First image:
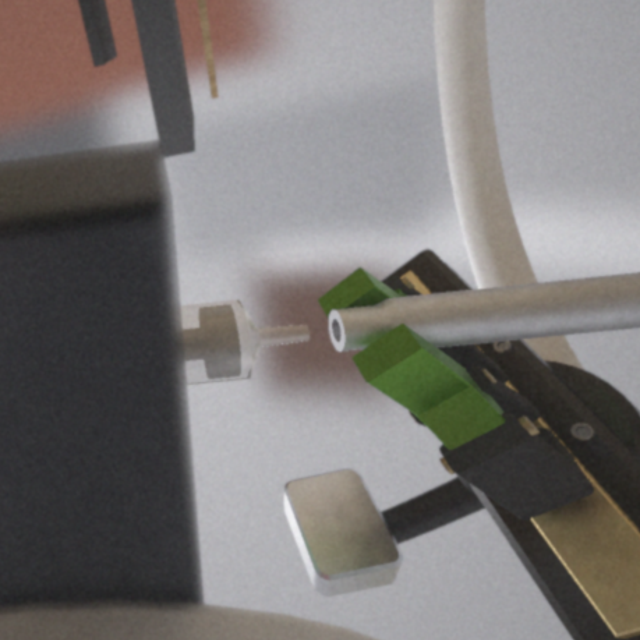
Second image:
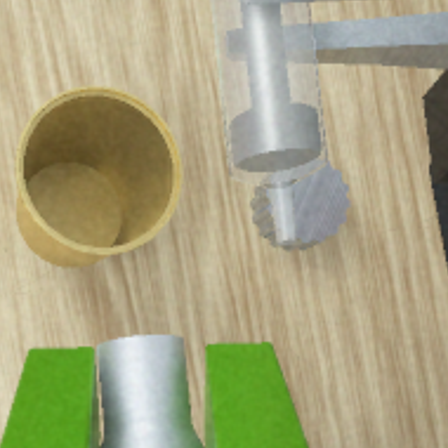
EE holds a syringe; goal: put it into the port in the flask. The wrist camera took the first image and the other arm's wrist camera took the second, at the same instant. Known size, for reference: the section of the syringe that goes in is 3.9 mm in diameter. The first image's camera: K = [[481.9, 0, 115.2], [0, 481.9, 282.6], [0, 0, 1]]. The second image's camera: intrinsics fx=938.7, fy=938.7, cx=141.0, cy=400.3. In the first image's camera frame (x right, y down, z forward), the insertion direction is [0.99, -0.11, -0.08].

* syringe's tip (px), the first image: (306, 332)
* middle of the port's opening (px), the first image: (336, 330)
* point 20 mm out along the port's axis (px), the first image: (262, 338)
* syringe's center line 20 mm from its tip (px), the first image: (205, 343)
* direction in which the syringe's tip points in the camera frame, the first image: [0.99, -0.11, -0.08]
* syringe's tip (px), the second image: (286, 242)
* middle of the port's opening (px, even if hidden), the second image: (140, 343)
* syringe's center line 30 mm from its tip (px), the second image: (266, 64)
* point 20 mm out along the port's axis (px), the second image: (125, 192)
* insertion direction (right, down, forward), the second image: [0.09, 0.99, -0.10]
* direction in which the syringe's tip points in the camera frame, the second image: [0.09, 0.99, -0.10]
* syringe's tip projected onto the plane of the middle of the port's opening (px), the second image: (299, 357)
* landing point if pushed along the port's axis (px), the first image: (405, 322)
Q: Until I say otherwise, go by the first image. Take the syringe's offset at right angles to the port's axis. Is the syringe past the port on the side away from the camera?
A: No
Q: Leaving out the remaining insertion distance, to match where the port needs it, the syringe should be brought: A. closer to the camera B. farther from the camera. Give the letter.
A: B
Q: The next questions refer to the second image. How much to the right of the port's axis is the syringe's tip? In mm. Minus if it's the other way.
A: 22.2
